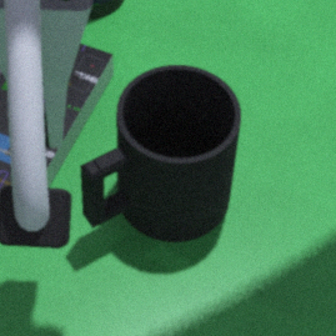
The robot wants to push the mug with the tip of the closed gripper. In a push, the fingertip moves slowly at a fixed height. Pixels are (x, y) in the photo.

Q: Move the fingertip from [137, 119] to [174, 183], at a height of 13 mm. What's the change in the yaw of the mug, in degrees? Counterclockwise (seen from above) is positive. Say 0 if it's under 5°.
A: -35
